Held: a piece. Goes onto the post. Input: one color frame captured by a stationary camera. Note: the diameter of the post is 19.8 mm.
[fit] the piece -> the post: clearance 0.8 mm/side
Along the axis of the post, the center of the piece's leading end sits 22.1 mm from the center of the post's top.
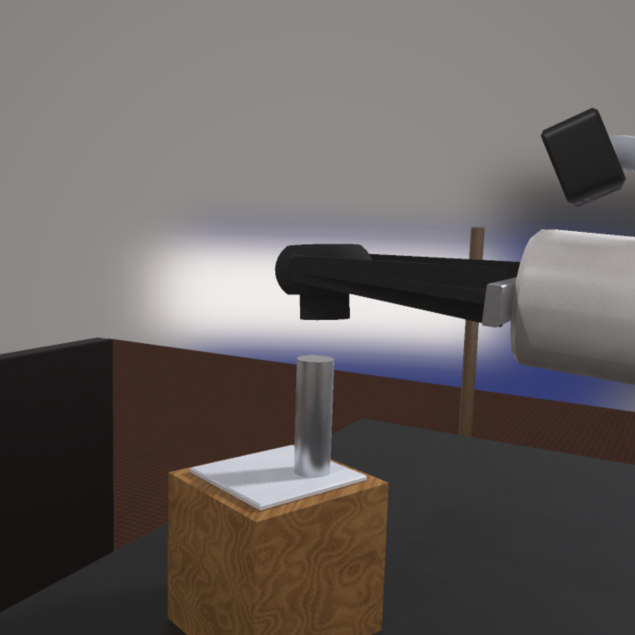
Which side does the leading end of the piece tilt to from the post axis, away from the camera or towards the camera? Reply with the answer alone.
Towards
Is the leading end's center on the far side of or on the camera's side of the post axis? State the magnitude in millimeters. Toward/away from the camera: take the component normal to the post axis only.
Can't tell exactly from this view: probably between 8.0 mm to the camera's side and 4.0 mm to the far side. A closer look or another angle would help.
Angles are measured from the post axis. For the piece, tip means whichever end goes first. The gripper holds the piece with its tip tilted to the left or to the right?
The tip is tilted to the right.
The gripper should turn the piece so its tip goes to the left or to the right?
So the tip goes to the left.
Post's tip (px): (315, 358)
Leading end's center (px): (324, 319)
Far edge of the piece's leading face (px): (324, 317)
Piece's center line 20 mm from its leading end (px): (324, 280)
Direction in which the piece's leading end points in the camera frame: [0.02, 1.00, 0.05]
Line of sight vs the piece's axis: 87.0°
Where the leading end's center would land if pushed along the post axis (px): (323, 360)
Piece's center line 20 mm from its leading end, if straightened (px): (326, 280)
